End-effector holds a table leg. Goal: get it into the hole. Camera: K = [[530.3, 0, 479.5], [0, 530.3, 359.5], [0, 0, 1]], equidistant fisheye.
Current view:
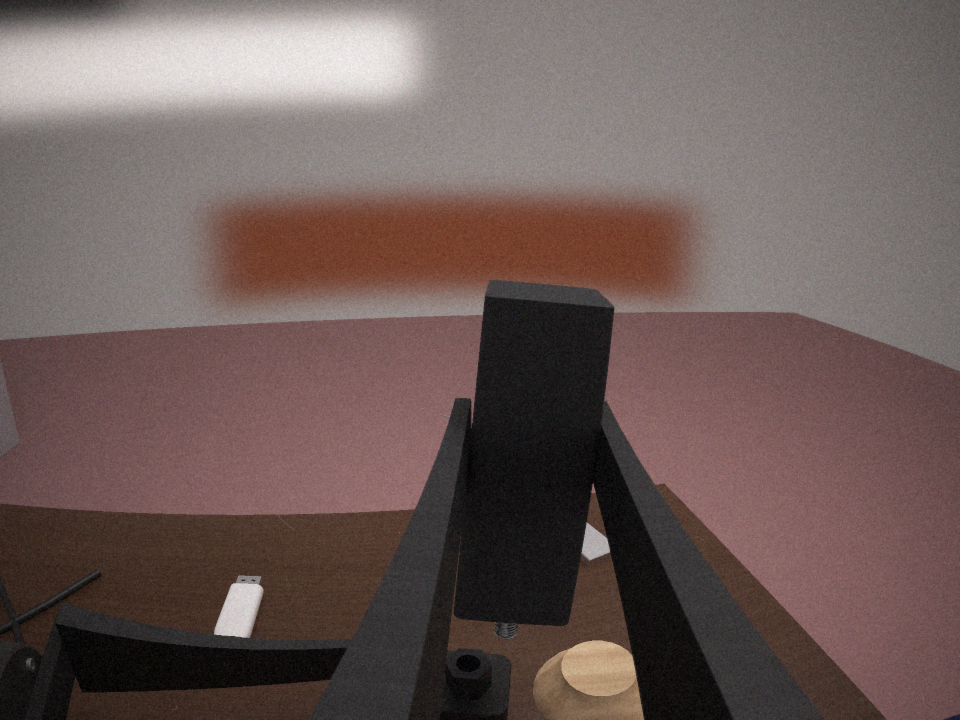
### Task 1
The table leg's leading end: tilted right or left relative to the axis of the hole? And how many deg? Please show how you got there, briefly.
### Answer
Leading end at (505, 631)
50 mm back along its center line: (522, 510)
If it were straight, that would be at (511, 509)
The difference has a component of 10.8 px right
At about 3.49 px/mm, that's 10.8 / 3.49 = 3.1 mm
Its back end leans asin(3.1 / 50) = 4° that way, so its leading end points left
So: Left, 4°
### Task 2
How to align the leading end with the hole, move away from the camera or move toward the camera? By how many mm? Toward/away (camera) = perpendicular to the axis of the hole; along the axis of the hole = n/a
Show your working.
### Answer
Leading end at (505, 631), hole at (468, 663)
Gap along the axis ≈ 21.6 mm
Pushed straight in, it lands at (503, 671)
Its miss has a component of 7.7 px toward the camera
Scale that way ≈ 1.99 px/mm
Offset = 7.7 / 1.99 = 3.9 mm
So: Away, 3.9 mm
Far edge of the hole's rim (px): (468, 654)
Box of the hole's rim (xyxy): [456, 654, 480, 672]
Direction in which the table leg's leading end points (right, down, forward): [-0.07, 0.96, 0.28]
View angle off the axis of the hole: 41°
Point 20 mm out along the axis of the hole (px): (468, 626)
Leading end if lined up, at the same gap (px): (468, 623)
